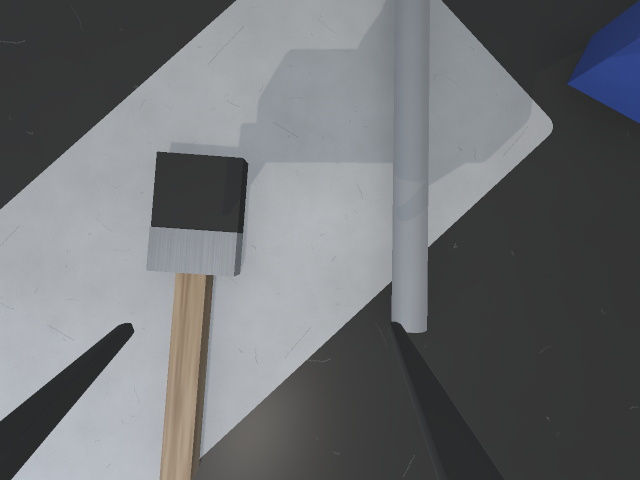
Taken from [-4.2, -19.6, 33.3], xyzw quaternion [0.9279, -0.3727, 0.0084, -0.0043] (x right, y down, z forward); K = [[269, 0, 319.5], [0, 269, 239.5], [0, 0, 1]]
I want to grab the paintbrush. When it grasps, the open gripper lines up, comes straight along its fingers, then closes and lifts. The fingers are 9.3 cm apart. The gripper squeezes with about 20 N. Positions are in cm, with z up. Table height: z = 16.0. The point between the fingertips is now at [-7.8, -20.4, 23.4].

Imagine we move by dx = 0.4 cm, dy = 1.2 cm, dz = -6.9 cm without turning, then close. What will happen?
A finger hits the paintbrush on the way in.
